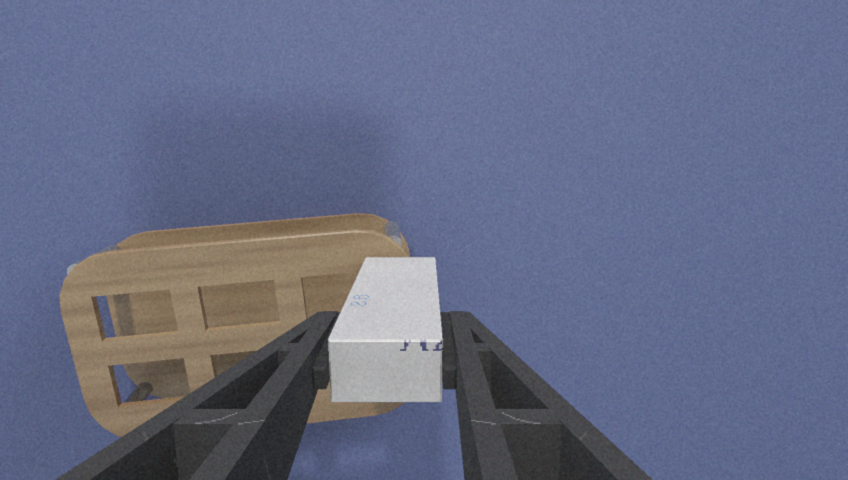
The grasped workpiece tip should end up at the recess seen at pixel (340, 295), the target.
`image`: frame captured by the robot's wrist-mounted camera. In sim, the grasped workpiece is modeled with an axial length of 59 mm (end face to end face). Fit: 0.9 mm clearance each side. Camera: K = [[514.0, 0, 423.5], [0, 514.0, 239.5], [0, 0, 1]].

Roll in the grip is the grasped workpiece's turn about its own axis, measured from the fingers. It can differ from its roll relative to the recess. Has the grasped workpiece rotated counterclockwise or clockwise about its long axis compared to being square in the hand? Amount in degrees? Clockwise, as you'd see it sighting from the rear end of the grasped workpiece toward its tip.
0°

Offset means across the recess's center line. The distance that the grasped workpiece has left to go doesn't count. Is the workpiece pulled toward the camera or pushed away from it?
pulled

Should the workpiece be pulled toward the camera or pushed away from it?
pushed

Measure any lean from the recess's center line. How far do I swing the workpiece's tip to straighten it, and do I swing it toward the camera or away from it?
2°, toward the camera

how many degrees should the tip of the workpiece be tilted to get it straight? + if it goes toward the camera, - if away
+2°

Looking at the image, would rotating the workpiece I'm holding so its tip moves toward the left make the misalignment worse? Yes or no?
No

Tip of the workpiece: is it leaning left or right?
Right.

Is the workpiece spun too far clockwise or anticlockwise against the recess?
clockwise

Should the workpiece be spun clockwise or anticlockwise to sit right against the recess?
anticlockwise

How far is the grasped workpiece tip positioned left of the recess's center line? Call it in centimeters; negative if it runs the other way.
-1.7

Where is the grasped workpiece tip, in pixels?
(400, 277)

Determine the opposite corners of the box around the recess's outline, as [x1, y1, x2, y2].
[300, 270, 379, 321]

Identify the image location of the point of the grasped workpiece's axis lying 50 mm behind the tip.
(389, 349)

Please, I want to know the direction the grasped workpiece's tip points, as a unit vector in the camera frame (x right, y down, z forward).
[0.00, -0.21, 0.98]

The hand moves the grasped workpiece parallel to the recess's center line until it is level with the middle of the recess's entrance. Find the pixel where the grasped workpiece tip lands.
(400, 273)

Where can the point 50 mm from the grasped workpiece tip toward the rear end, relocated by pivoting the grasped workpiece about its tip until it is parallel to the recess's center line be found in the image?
(412, 358)

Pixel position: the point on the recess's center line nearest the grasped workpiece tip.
(340, 299)

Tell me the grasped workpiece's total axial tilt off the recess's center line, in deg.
6°
